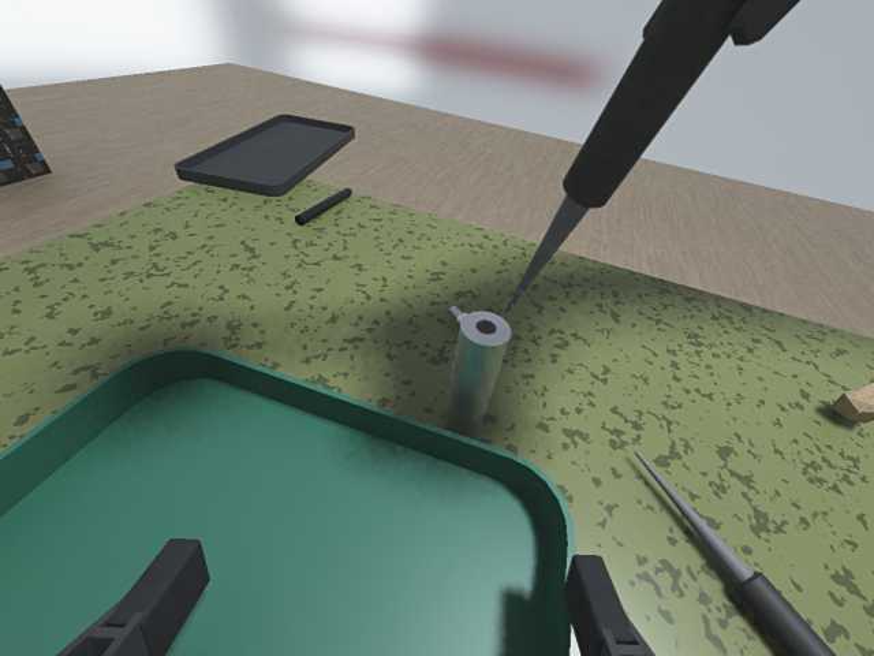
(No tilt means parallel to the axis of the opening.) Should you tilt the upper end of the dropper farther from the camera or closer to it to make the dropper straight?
farther

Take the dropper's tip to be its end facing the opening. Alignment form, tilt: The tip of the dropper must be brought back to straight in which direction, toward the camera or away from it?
The tip must be brought back 14° toward the camera.

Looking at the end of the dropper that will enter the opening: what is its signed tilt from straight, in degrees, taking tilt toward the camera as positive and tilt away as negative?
-14°

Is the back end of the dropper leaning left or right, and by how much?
Right, 10°

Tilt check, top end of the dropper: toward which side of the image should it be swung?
Left

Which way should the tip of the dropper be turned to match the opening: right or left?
Right

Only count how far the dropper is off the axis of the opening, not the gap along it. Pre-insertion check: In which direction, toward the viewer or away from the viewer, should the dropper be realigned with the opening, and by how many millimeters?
Toward the viewer, 5.8 mm

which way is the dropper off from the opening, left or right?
right

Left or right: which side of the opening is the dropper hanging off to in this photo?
right
